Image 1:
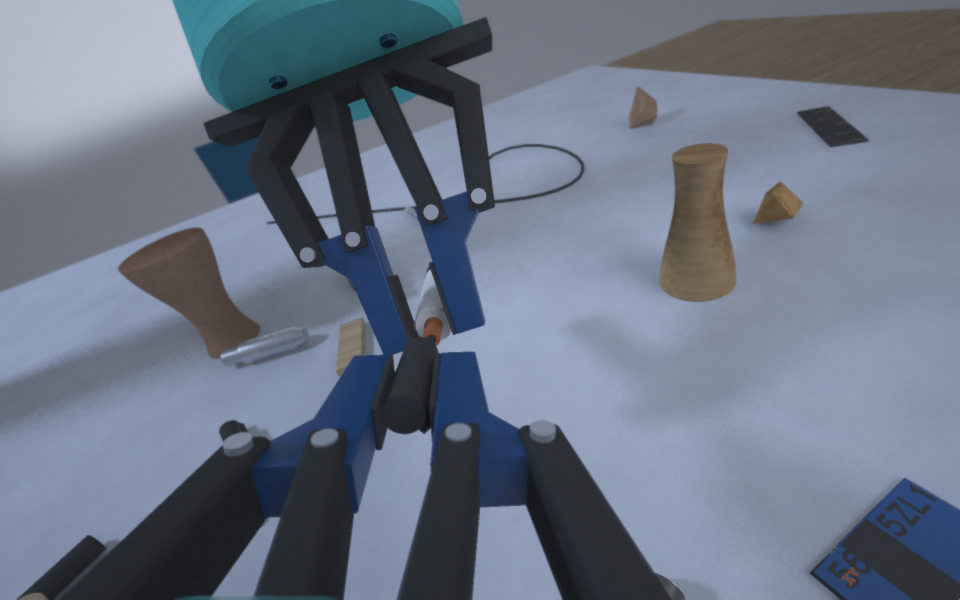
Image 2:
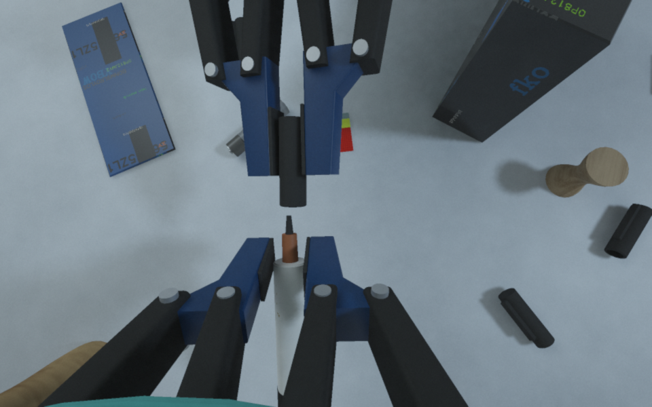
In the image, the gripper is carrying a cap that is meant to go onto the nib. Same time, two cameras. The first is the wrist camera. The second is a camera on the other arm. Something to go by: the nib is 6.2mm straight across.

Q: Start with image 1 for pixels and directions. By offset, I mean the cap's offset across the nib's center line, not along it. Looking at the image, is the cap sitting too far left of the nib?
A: Yes
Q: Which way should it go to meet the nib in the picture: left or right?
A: Right
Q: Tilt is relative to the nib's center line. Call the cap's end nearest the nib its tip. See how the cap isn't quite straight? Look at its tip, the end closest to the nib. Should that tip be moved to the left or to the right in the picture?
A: Left
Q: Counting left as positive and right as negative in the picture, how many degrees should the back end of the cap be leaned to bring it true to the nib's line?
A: -2°
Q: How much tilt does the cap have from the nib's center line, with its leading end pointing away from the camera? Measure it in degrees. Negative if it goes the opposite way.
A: 1
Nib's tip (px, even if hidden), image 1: (430, 349)
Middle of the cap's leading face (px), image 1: (421, 352)
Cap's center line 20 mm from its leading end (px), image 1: (410, 388)
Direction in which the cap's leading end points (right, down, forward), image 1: [0.00, -0.32, 0.95]
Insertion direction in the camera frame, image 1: [-0.04, -0.34, 0.94]
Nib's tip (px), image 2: (288, 215)
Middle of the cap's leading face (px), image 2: (293, 205)
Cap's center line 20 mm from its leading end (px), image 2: (293, 150)
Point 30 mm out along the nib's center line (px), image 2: (286, 134)
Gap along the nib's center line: 3.8 mm
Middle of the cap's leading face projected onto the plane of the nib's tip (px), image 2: (293, 216)
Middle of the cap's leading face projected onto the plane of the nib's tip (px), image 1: (422, 346)
